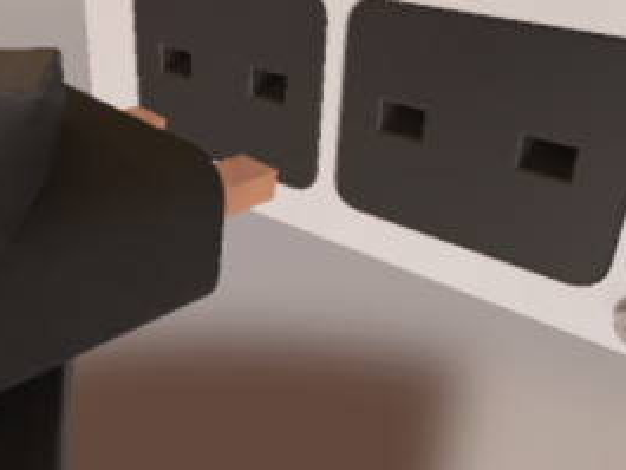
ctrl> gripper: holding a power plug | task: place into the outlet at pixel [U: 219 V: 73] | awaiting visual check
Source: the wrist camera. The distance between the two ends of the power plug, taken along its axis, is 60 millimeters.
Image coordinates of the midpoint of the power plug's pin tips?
[203, 148]
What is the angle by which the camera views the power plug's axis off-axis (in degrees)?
50
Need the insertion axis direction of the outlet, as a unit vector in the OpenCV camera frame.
[0.68, -0.37, 0.63]
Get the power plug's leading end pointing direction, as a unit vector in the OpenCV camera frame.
[0.76, -0.29, 0.59]
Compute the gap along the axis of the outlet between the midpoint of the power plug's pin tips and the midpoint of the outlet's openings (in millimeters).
31
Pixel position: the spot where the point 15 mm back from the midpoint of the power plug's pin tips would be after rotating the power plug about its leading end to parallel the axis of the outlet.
[125, 185]
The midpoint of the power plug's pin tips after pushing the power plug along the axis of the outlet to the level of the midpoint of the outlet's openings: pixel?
[327, 89]
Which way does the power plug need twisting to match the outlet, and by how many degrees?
Counterclockwise, 2°
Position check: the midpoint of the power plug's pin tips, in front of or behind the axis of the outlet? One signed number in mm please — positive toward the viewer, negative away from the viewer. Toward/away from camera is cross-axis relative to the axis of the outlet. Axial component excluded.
21
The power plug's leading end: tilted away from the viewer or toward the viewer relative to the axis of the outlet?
Toward
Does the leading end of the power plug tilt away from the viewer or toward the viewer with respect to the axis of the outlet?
Toward
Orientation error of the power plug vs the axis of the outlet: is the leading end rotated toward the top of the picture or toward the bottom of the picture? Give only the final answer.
Down
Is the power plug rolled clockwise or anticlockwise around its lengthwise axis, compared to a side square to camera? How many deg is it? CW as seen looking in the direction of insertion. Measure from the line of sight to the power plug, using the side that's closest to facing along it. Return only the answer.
31 deg clockwise
